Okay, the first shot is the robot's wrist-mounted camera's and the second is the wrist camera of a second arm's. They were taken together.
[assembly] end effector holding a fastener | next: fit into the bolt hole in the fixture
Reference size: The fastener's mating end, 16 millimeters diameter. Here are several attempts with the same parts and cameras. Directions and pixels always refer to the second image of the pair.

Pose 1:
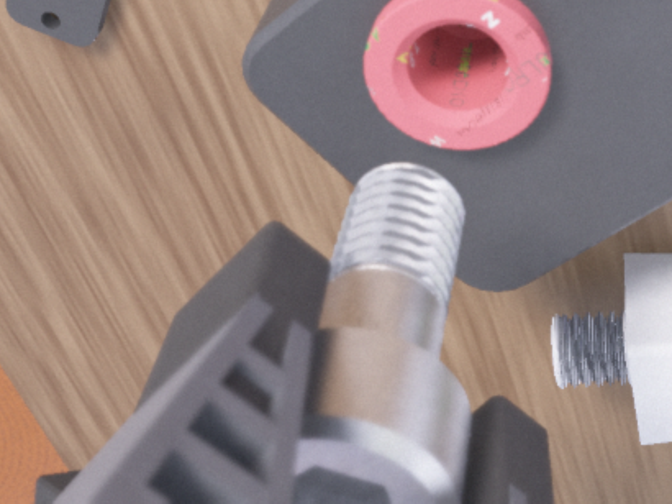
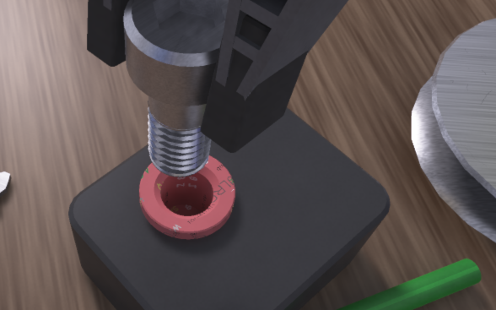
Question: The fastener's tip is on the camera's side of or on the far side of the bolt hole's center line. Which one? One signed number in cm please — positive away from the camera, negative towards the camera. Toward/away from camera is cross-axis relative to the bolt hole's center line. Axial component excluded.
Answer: -0.48
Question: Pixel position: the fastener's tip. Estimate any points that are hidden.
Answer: [178, 152]
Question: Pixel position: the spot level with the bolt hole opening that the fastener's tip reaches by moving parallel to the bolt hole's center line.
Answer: [174, 202]

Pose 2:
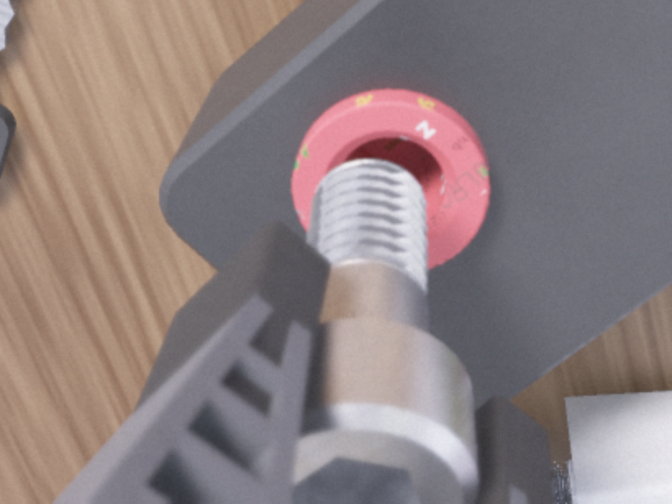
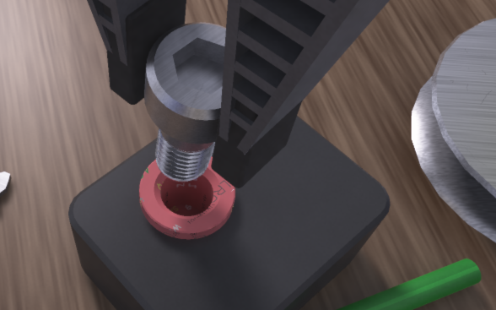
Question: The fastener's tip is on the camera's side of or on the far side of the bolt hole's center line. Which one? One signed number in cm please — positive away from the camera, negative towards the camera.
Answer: 0.41
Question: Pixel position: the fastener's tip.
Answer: [181, 158]
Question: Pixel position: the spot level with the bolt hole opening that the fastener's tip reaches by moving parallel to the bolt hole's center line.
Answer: [180, 177]

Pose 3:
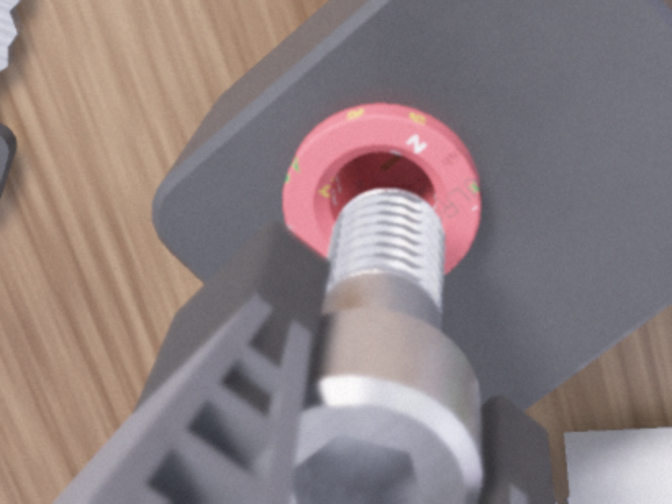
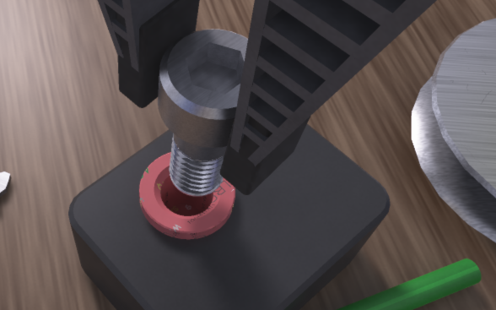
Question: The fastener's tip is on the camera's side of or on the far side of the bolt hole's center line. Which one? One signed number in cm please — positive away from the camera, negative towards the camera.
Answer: 0.04
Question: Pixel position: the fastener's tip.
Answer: [196, 173]
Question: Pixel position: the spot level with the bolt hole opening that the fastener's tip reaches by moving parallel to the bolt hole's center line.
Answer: [193, 189]

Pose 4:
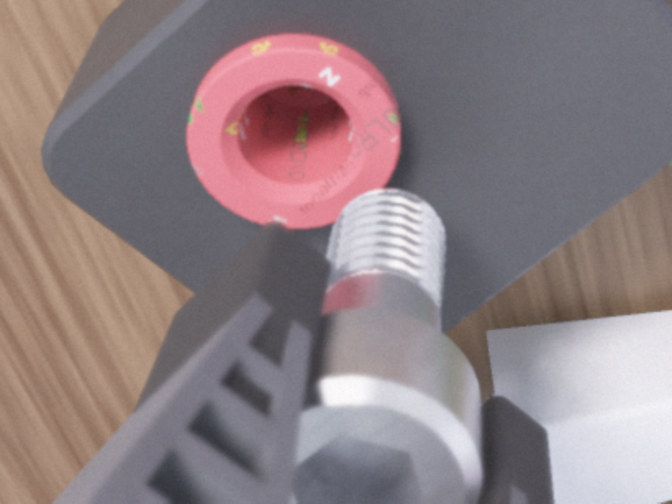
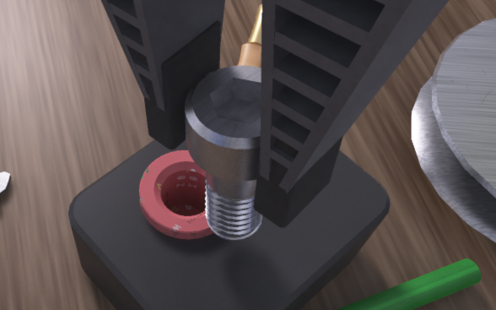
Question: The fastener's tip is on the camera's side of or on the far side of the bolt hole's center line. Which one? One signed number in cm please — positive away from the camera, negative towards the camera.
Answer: -0.96
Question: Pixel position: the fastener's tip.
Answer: [233, 218]
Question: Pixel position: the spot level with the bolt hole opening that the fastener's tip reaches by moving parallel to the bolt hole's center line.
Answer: [231, 226]

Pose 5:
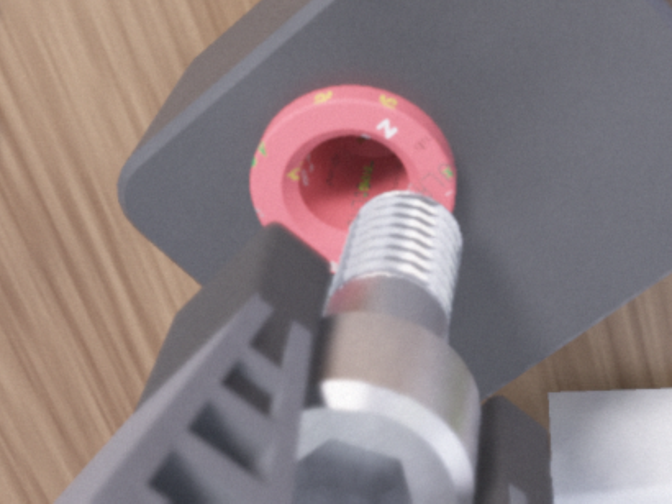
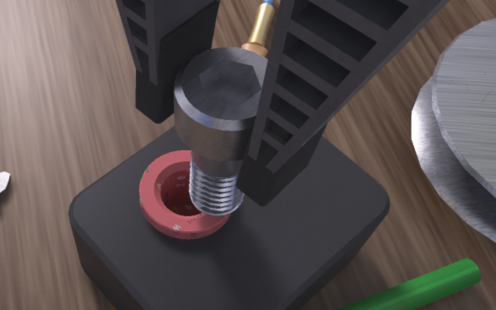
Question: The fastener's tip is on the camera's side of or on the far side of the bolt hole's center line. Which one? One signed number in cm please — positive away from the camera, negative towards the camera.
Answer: -0.30
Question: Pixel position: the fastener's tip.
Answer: [216, 194]
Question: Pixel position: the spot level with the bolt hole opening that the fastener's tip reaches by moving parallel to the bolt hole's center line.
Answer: [214, 202]
